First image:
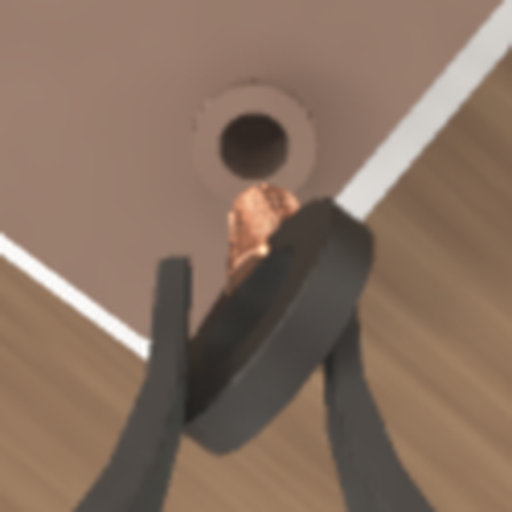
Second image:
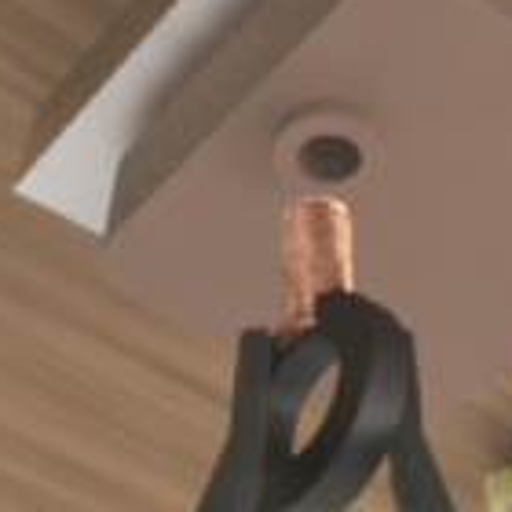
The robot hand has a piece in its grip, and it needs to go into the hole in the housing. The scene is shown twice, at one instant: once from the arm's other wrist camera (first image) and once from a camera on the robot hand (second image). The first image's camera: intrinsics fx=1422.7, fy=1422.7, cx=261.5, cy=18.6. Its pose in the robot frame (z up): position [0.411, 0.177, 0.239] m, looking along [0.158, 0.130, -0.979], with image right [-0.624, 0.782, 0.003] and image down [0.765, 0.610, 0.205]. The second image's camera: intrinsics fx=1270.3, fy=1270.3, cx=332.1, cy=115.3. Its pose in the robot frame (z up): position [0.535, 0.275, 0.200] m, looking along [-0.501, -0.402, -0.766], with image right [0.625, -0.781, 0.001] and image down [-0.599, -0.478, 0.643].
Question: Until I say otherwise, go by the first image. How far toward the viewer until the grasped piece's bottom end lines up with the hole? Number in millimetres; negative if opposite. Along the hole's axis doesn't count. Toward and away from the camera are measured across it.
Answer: 3.6
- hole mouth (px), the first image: (253,146)
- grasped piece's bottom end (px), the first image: (266,217)
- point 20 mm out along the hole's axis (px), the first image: (253,203)
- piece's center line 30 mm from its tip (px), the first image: (268,334)
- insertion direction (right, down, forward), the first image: [0.00, -0.20, 0.98]
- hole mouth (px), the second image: (328,159)
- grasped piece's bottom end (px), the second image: (317,218)
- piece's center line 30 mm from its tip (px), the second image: (314,430)
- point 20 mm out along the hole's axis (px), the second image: (328,274)
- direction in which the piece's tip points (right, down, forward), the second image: [0.00, -0.64, 0.77]
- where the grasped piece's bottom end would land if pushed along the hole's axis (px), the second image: (318,138)
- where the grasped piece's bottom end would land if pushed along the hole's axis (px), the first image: (265,176)
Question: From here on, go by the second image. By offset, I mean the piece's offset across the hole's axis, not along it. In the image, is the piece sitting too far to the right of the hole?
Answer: No
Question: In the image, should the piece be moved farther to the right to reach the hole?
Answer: Yes
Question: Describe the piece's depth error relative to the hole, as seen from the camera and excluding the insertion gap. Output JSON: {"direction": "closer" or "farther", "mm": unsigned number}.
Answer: {"direction": "closer", "mm": 3.6}
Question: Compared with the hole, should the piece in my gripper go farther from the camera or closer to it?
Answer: It should go farther from the camera.
